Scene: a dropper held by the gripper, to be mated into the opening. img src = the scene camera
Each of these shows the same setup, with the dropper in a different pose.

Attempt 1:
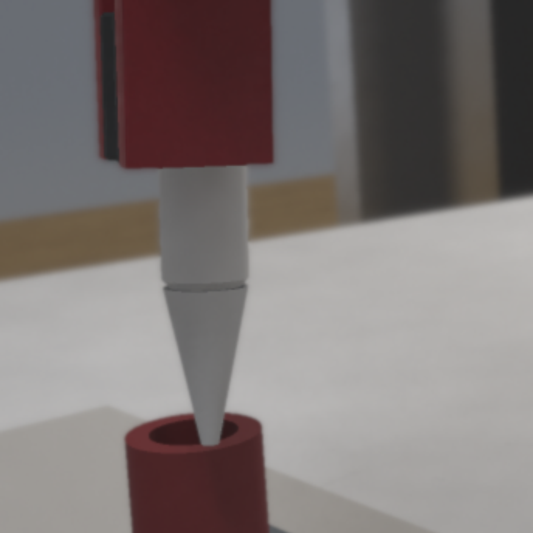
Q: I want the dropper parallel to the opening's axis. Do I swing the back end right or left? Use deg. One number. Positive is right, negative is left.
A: -3

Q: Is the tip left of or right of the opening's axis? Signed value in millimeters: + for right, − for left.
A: 1.9

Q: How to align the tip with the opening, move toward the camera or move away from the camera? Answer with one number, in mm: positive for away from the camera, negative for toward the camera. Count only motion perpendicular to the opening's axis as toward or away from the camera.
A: 12.2
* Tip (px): (210, 443)
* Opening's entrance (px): (193, 431)
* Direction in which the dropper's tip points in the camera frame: [0.02, 1.00, 0.06]

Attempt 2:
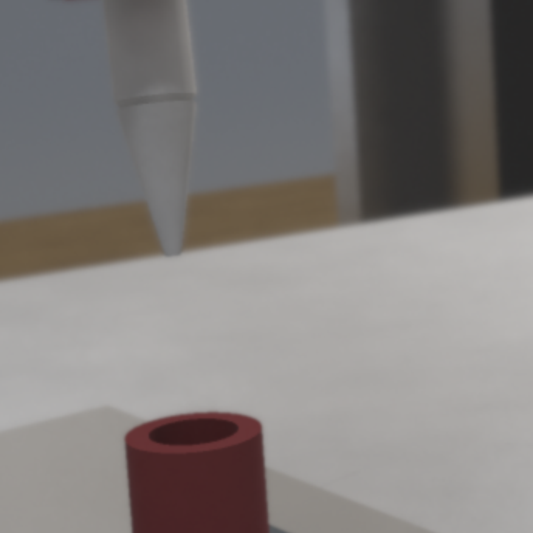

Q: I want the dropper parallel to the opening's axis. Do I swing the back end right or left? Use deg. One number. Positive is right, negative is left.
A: 2

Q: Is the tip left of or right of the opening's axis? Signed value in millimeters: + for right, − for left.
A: -0.9

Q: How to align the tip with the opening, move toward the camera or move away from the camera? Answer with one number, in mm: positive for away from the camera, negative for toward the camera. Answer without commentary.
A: -1.7
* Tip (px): (173, 256)
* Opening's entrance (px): (193, 431)
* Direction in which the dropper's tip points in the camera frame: [0.12, 0.99, -0.05]

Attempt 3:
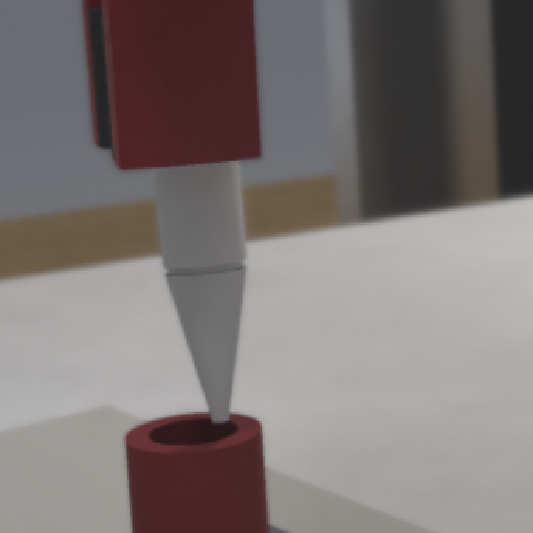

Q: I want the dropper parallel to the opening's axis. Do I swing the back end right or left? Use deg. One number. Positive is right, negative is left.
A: 1

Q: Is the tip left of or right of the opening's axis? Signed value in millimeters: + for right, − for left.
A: 3.5

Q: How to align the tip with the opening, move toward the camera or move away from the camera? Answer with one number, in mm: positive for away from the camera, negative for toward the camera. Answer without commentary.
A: 3.8
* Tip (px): (220, 420)
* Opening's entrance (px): (193, 431)
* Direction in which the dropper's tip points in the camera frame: [0.09, 0.99, 0.07]

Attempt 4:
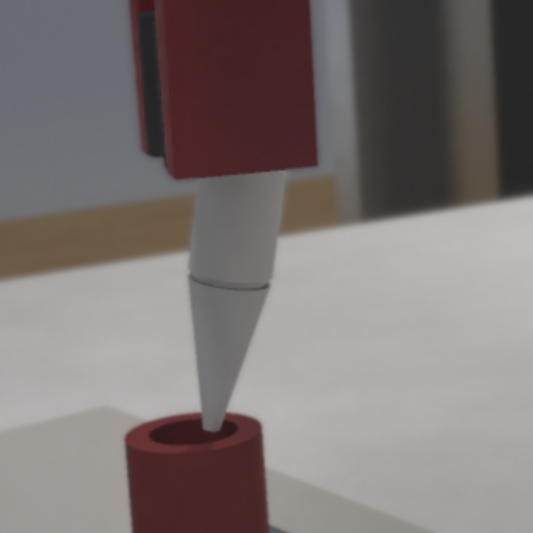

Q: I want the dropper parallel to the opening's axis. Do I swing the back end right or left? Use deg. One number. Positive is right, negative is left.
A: -11

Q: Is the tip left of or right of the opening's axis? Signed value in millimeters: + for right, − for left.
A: 2.2

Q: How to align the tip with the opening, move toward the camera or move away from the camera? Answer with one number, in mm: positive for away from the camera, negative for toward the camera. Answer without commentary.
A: 4.8
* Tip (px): (211, 428)
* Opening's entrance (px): (193, 431)
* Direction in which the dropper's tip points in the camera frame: [-0.13, 0.98, 0.15]

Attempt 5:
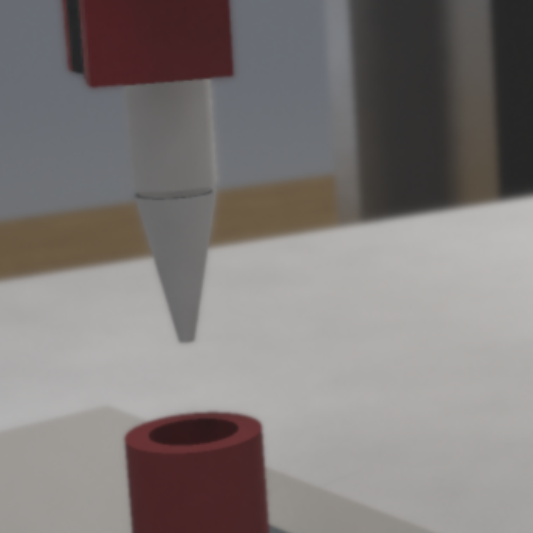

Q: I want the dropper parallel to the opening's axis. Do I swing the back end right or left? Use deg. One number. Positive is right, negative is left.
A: 0

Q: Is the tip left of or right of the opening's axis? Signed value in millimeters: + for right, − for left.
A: 0.0

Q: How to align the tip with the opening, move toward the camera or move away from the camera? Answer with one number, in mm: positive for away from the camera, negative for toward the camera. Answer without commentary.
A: 0.0
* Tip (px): (186, 341)
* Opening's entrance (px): (193, 431)
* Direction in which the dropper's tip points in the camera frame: [0.05, 0.99, 0.15]

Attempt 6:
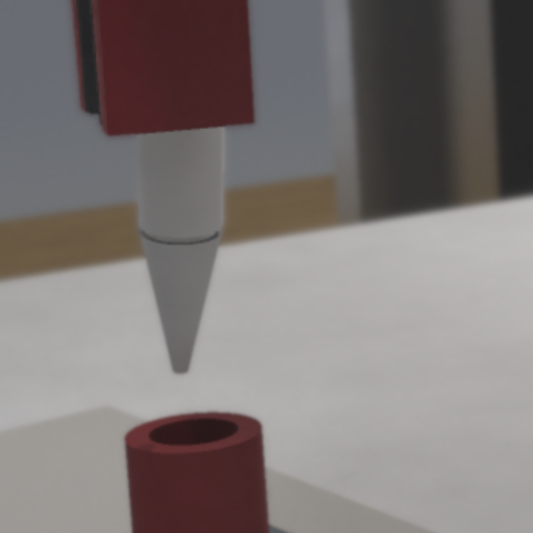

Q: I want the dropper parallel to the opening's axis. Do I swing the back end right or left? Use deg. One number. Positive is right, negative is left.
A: -4

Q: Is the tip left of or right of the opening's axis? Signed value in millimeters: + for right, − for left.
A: -1.1

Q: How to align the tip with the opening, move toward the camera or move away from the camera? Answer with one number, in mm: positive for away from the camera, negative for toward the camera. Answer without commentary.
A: -1.6
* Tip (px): (180, 370)
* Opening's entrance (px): (193, 431)
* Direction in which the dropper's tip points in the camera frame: [-0.04, 0.95, 0.31]
